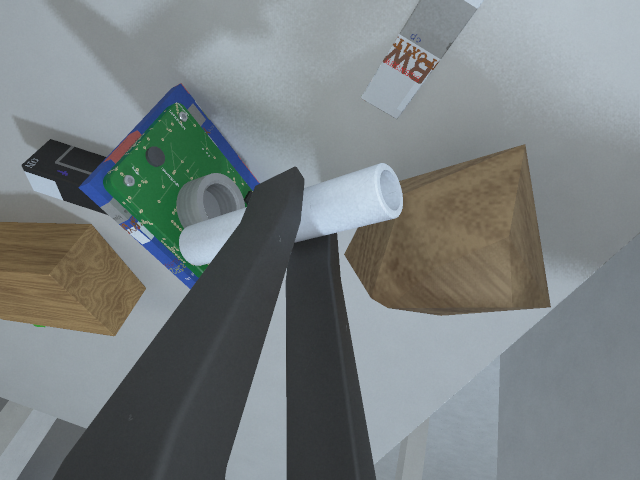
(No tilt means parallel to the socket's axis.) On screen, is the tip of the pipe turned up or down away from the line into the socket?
down
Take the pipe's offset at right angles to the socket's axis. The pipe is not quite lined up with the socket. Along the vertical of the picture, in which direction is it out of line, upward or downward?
Downward
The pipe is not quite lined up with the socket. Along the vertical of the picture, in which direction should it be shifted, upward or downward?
Upward
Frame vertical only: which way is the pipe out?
Toward the bottom
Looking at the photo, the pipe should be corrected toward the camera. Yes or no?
No
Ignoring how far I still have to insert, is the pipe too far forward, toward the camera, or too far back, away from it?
It's too far forward.
